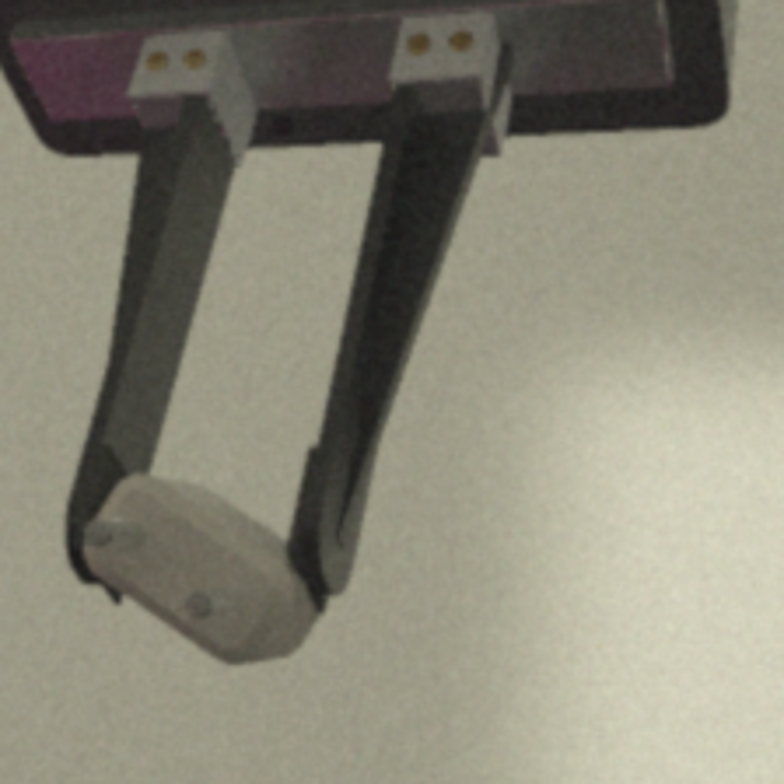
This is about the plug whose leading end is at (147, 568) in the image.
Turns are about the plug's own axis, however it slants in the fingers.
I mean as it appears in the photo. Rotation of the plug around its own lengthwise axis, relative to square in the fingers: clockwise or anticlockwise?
clockwise
